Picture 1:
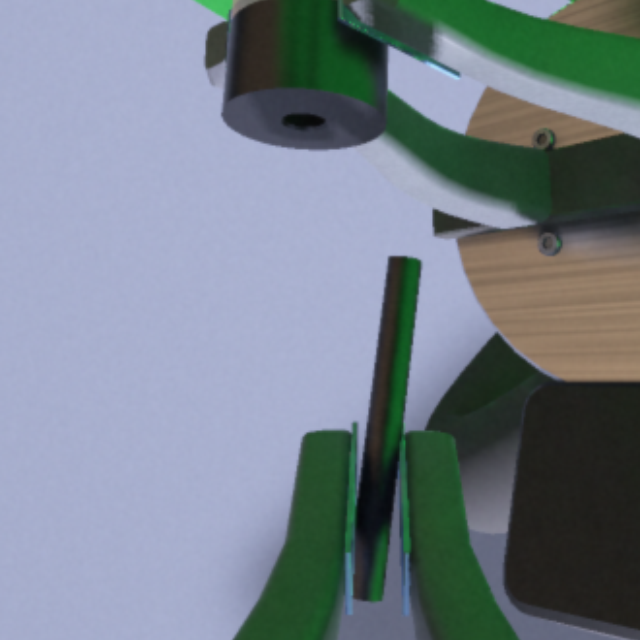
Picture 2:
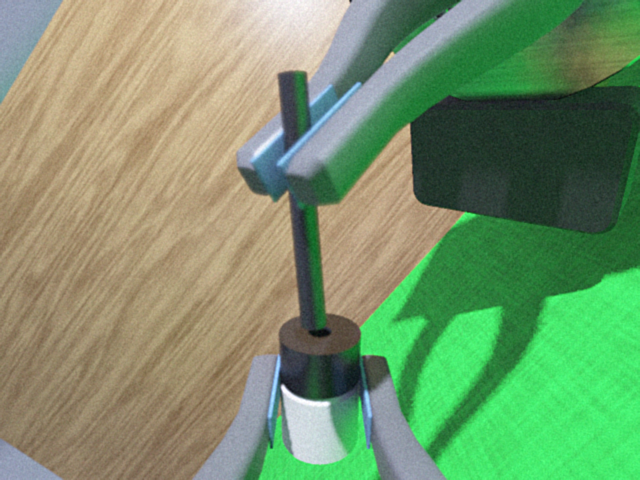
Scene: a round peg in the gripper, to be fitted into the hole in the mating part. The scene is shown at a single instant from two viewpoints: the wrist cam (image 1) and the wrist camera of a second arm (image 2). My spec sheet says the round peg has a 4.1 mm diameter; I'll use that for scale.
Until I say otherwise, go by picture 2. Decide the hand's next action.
Tilt the round peg's tail end 4° to the right and 4° nearer to the camera, pivoting on its tip. Move the round peg 1.1 mm to the right and 18.5 mm further from the camera. Then guide it straight in.
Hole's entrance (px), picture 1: (304, 122)
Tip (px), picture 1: (405, 259)
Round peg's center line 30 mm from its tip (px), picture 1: (372, 525)
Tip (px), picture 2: (313, 324)
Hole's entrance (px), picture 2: (319, 331)
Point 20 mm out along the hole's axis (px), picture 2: (319, 241)
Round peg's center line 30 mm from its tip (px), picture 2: (296, 127)
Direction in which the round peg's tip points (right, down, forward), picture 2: [0.08, 0.97, 0.21]
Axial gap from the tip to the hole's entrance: 11.7 mm
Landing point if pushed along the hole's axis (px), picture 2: (314, 387)
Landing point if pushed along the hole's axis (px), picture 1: (407, 167)
